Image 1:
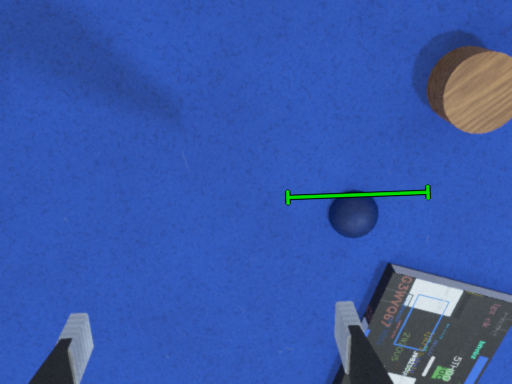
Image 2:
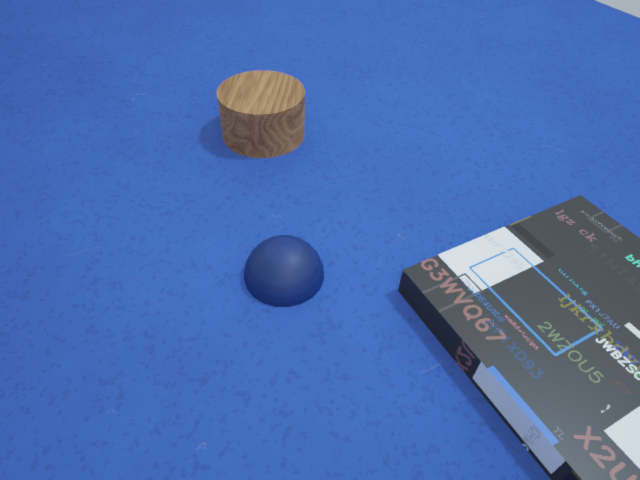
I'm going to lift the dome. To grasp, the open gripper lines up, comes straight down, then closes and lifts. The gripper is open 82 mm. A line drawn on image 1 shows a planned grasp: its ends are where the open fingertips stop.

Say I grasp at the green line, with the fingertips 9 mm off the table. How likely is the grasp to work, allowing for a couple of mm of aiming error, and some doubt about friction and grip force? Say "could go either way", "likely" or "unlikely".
unlikely
